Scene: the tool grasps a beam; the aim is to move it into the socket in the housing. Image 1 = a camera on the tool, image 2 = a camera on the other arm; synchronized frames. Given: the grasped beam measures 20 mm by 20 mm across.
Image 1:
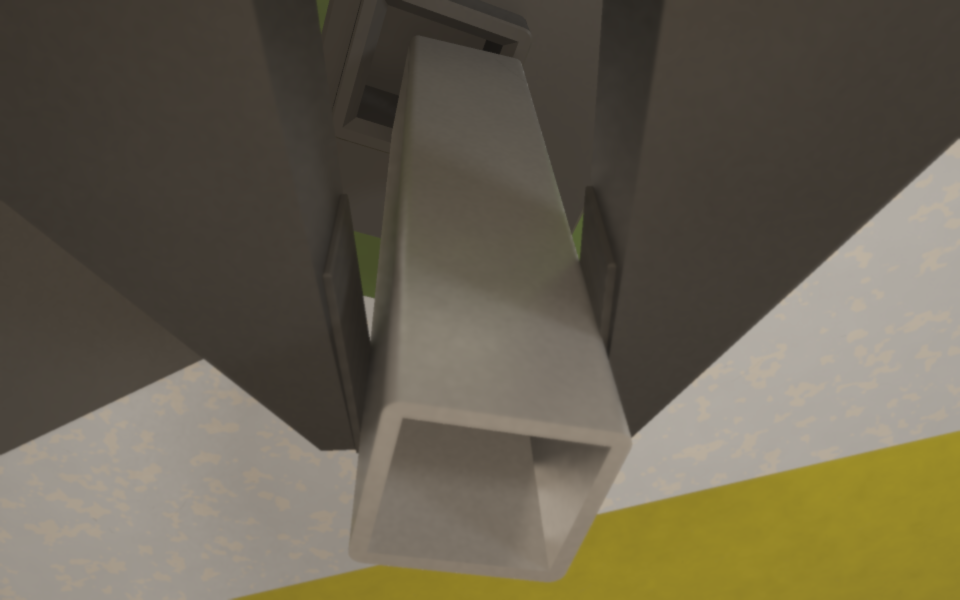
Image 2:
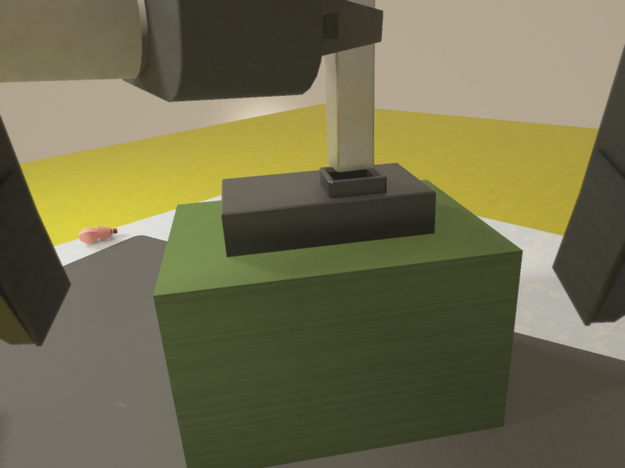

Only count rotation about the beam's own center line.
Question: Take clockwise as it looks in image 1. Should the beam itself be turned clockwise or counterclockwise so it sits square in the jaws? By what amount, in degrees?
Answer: counterclockwise, 15.3°
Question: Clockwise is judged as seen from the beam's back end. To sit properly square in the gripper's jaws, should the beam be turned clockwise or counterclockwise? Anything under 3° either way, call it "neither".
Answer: counterclockwise
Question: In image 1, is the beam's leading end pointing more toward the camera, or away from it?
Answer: away
